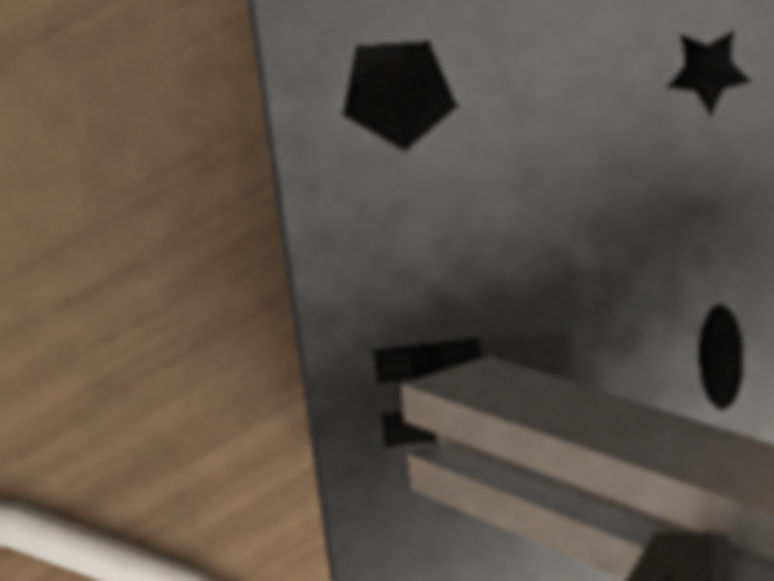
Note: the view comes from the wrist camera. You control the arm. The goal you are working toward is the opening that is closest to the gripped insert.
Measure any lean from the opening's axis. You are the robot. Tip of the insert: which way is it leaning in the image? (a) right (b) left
b
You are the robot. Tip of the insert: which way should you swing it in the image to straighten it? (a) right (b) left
a
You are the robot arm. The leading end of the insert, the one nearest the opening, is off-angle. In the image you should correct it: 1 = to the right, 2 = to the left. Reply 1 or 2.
1
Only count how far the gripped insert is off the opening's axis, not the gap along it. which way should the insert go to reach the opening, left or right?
left
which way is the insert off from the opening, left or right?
right
